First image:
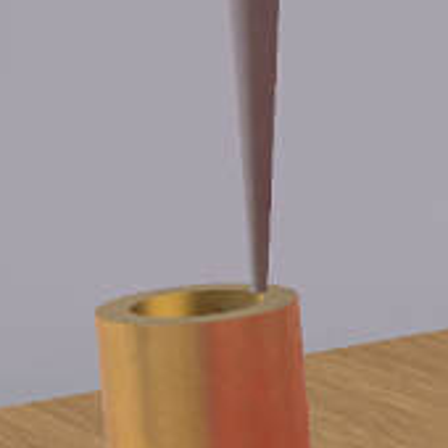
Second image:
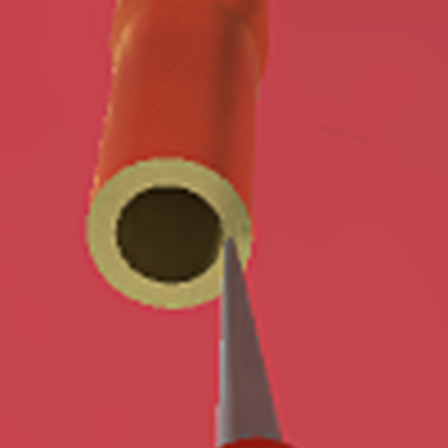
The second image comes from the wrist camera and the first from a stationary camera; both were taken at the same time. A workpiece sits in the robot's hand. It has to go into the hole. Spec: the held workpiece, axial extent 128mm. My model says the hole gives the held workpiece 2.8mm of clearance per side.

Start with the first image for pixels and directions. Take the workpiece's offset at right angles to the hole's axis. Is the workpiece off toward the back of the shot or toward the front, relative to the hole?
Toward the front
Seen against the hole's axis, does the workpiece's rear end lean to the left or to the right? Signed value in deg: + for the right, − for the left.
3.6
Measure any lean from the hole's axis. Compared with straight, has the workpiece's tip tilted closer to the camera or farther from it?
Farther from the camera.
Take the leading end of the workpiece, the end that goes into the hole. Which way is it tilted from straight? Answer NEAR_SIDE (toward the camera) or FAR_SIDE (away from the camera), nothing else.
FAR_SIDE
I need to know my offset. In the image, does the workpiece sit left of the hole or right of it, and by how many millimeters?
Right of it, 6.2 mm
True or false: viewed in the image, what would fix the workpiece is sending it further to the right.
False
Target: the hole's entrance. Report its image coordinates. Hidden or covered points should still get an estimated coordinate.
(196, 303)
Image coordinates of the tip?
(259, 291)
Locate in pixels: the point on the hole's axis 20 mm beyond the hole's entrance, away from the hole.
(178, 103)
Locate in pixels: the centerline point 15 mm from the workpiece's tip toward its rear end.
(256, 140)
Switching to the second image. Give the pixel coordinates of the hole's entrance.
(169, 235)
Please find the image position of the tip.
(230, 244)
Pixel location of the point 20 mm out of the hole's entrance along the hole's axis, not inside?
(160, 318)
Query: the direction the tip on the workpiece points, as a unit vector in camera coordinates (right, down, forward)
[-0.08, -0.64, 0.77]
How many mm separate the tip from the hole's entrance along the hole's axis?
1.4 mm
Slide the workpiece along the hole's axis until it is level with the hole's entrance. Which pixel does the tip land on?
(230, 238)
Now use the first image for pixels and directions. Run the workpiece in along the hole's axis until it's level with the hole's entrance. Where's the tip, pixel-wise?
(260, 305)
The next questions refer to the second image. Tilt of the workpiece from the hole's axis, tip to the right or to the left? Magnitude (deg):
4.0° left
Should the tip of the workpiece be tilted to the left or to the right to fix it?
The tip should be tilted to the right.
